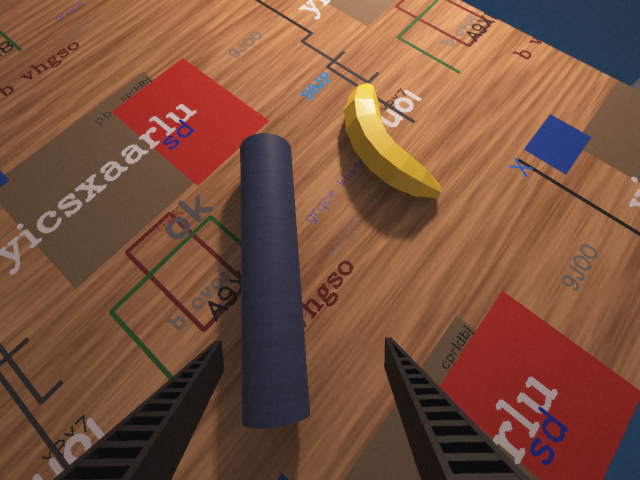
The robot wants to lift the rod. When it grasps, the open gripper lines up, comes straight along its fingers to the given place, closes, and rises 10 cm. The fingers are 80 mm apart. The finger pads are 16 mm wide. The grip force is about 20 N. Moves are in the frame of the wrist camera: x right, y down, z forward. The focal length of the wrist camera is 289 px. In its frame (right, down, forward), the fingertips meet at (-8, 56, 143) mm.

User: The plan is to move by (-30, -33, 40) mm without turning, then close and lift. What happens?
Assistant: It slips out of the fingers as they lift.

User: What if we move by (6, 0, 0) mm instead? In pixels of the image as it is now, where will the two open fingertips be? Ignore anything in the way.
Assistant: (234, 355) and (396, 352)

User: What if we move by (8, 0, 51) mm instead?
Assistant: (260, 324) and (379, 322)

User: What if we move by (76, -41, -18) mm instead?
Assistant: (384, 276) and (570, 273)

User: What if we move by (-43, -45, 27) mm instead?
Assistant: (164, 260) and (300, 257)

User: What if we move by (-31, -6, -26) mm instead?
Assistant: (123, 366) and (321, 363)

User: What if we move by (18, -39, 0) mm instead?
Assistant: (259, 277) and (420, 274)

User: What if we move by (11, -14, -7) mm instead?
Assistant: (240, 330) and (410, 327)

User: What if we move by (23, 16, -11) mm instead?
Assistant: (265, 398) and (440, 395)
